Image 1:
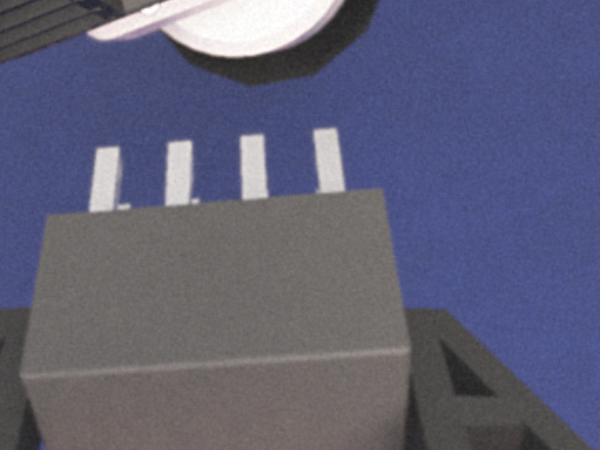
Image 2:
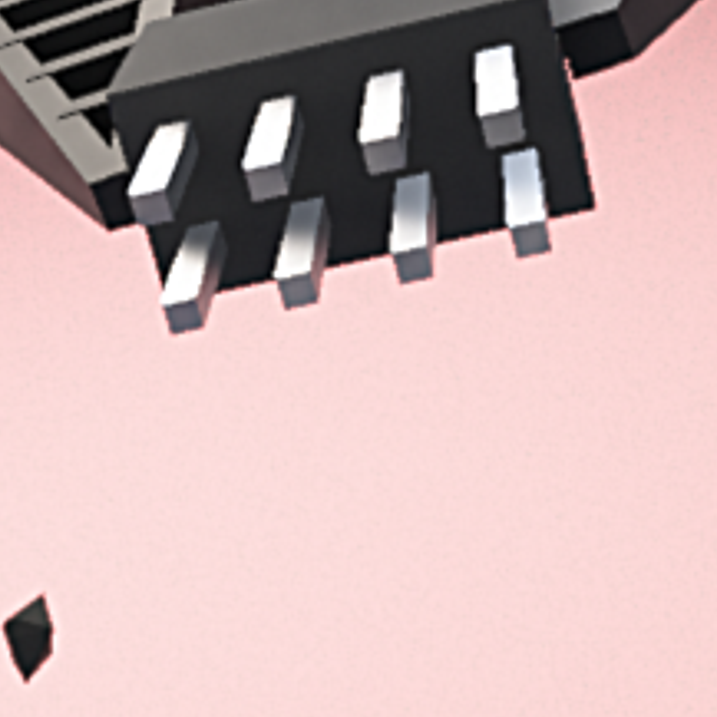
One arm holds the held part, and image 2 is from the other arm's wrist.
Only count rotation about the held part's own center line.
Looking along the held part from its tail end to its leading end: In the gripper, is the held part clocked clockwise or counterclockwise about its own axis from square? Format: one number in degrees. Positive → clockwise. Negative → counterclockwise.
-5.6
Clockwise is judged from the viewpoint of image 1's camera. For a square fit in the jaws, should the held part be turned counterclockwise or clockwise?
Clockwise
